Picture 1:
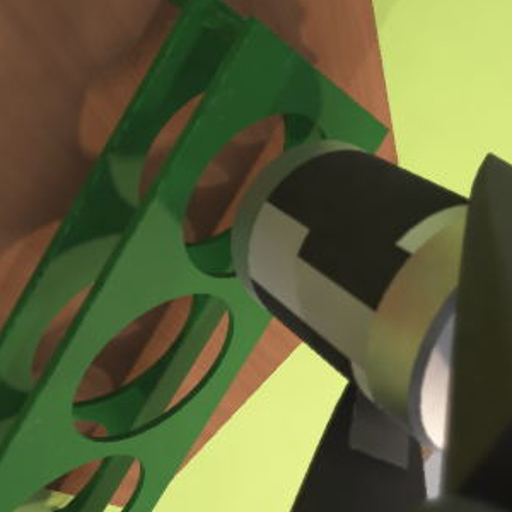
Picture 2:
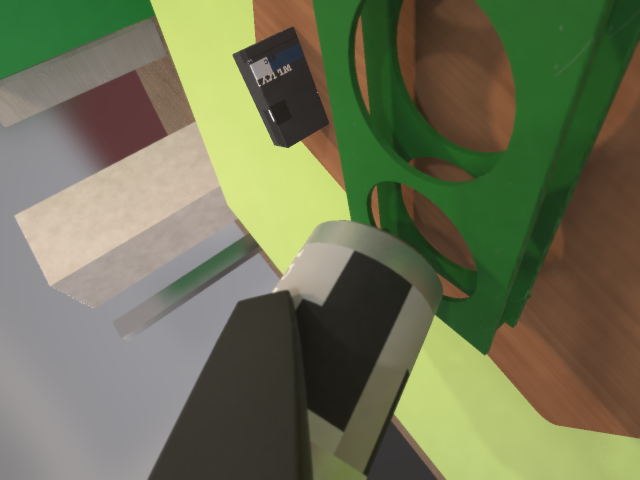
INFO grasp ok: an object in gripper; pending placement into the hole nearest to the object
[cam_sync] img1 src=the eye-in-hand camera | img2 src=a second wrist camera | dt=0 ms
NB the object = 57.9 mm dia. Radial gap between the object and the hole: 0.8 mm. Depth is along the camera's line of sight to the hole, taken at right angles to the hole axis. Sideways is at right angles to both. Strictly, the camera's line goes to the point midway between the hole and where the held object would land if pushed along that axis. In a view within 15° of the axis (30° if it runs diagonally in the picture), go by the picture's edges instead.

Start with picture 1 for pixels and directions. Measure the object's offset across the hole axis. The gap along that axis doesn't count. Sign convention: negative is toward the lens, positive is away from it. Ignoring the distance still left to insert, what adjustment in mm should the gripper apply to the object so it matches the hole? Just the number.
-5

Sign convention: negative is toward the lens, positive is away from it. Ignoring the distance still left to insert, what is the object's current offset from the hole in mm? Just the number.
5

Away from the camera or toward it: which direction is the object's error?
Away from the camera.

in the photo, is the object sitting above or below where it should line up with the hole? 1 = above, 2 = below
1

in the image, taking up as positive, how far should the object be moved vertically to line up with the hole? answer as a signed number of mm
-2 mm

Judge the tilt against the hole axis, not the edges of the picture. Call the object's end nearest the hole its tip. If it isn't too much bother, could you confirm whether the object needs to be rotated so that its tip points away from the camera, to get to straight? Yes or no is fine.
No

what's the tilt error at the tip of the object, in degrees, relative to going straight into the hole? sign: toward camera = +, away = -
-22°

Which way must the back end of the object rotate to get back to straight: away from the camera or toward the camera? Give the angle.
Away from the camera, 22°

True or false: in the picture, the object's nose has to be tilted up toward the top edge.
True
